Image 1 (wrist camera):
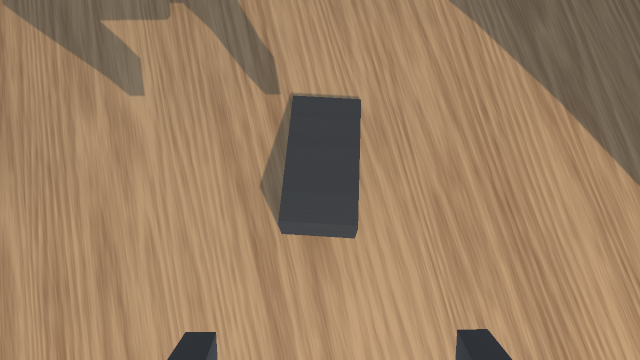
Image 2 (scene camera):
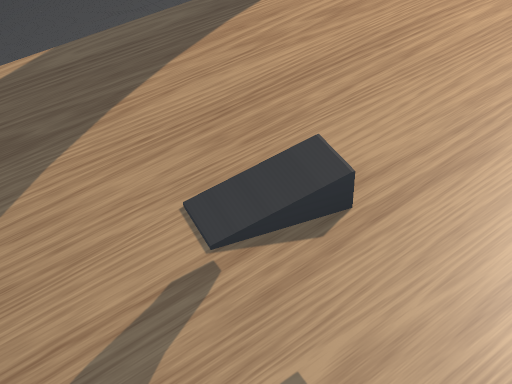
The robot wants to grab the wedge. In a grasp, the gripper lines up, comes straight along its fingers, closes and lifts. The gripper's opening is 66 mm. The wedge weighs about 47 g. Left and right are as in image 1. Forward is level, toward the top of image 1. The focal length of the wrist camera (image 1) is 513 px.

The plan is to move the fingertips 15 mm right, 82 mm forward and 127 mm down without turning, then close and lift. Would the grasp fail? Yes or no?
Yes

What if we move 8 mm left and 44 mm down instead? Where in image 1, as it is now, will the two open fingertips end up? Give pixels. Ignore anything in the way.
(217, 353) and (401, 351)

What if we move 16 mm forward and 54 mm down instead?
(246, 308) and (417, 307)

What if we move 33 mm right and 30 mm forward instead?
(334, 250) and (558, 248)

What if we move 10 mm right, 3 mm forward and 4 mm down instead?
(254, 346) and (485, 344)
